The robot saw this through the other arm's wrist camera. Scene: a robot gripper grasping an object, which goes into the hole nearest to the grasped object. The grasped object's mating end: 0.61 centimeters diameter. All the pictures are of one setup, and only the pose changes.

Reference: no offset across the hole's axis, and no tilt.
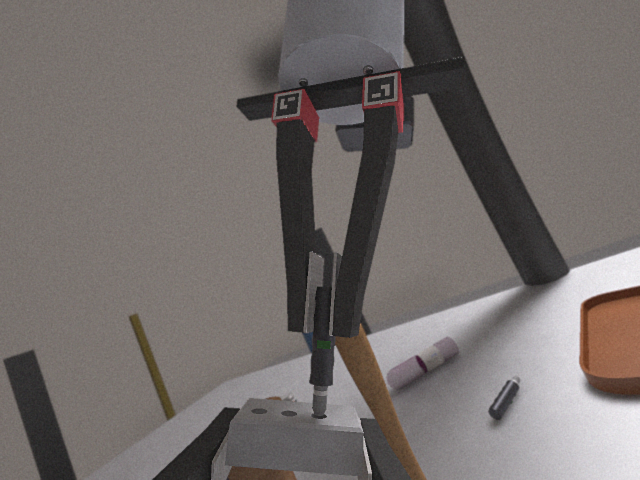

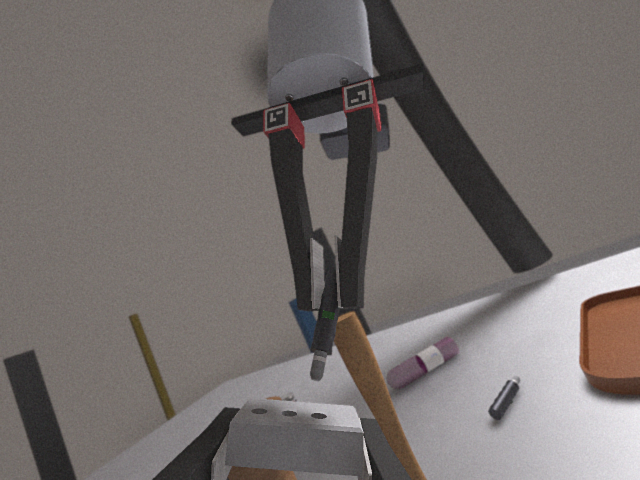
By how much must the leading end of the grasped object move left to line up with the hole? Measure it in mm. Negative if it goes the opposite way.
-3
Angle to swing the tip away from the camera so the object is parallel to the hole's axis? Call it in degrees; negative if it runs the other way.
20.1
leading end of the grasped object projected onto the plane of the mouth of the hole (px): (313, 412)
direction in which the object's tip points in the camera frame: [-0.20, 0.82, -0.53]

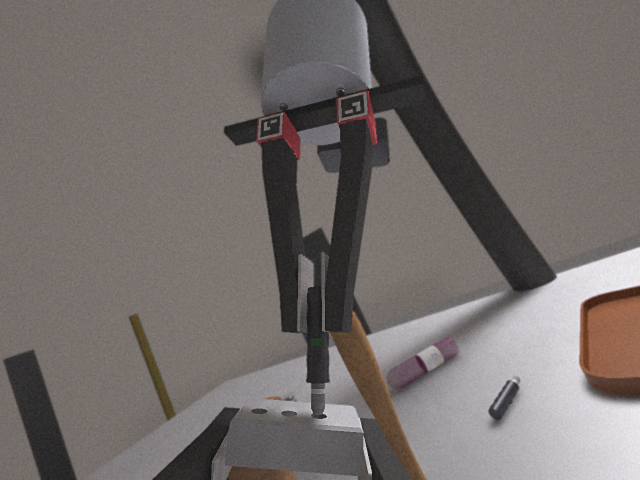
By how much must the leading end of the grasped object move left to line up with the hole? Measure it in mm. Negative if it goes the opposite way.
0
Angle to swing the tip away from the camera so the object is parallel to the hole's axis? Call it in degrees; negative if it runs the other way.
6.5
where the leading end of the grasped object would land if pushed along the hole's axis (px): (317, 415)
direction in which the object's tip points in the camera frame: [0.00, 0.94, -0.33]

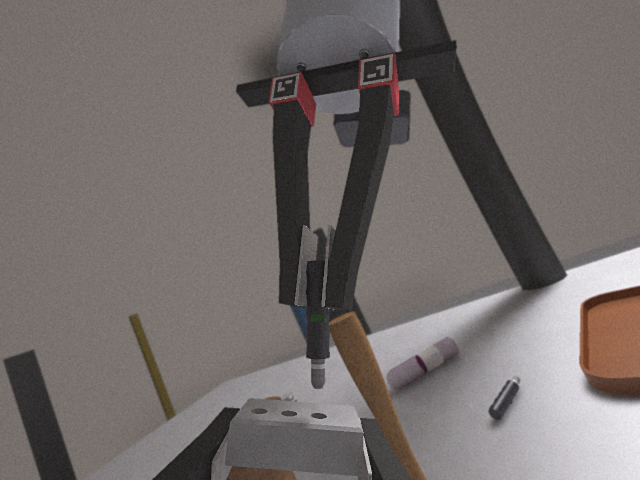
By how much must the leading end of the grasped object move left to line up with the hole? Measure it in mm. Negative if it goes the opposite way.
-1
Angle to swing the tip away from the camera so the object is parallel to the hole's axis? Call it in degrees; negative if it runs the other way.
-1.3
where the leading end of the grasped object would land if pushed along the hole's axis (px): (316, 418)
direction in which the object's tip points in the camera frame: [0.00, 0.98, -0.20]
